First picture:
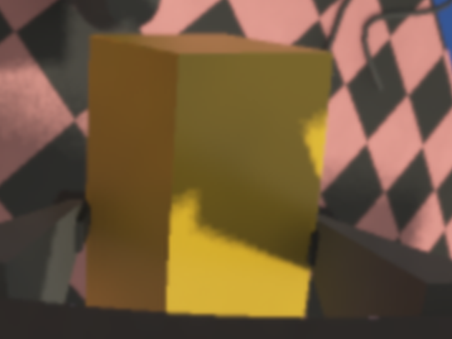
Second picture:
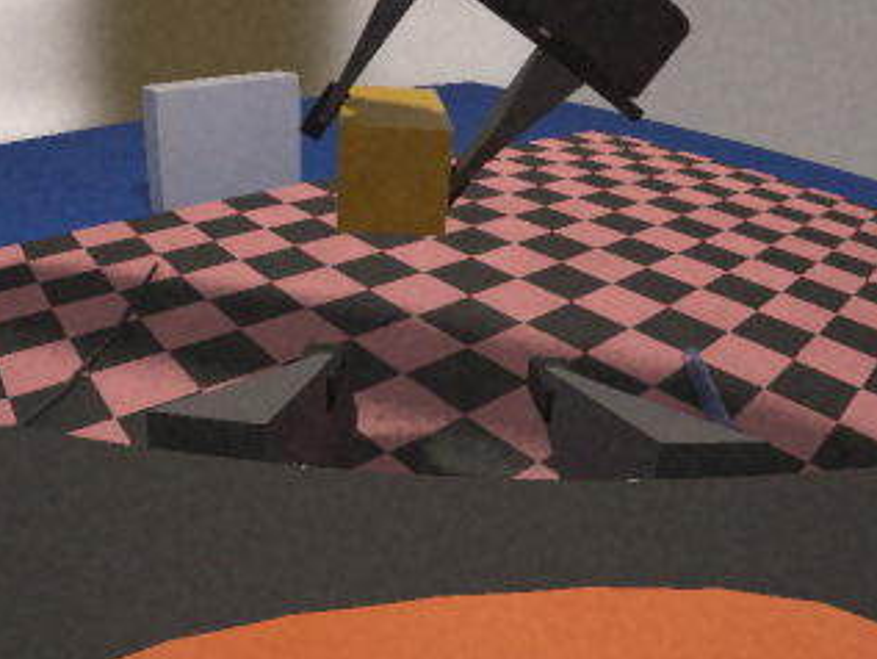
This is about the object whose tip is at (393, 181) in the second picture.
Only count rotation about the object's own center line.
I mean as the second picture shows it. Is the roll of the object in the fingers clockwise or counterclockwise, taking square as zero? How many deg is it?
Counterclockwise, 31.8 deg

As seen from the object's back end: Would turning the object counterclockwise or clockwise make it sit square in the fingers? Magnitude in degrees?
Counterclockwise, 31.8 deg

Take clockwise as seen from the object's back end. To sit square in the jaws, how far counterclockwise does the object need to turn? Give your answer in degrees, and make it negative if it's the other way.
31.8

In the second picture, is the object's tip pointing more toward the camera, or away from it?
Toward

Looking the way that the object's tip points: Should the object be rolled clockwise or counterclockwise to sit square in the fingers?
Counterclockwise
